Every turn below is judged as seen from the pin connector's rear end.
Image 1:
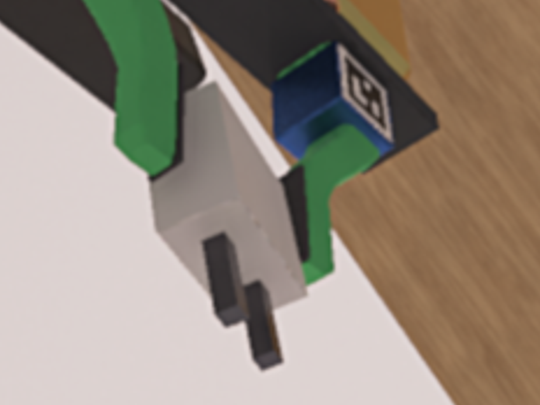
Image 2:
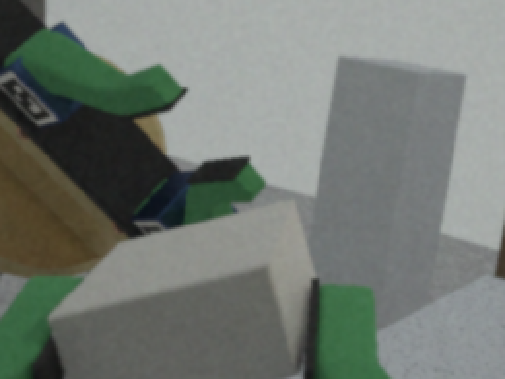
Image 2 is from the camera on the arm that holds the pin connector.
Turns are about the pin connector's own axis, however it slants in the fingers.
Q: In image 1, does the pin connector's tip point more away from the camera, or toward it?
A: Toward
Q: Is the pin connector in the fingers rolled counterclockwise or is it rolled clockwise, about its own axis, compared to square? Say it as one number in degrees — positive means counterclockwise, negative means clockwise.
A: 17
